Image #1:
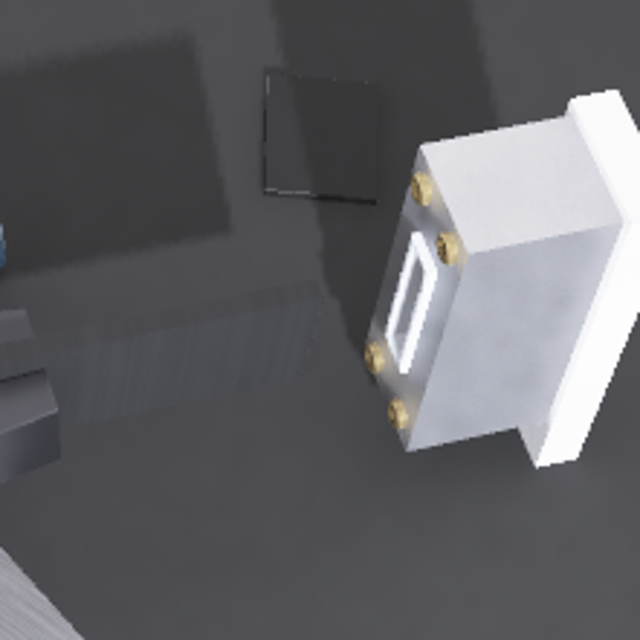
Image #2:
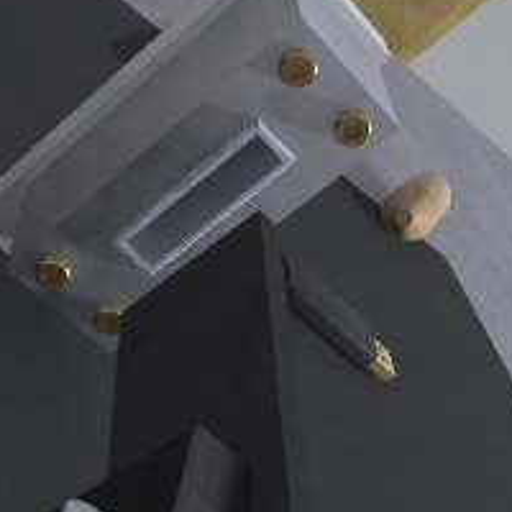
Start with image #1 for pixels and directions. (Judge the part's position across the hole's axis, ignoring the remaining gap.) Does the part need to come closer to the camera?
Yes.

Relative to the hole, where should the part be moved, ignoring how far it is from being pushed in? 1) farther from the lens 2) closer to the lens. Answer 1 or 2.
2

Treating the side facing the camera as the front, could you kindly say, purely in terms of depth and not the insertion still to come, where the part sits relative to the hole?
Behind it
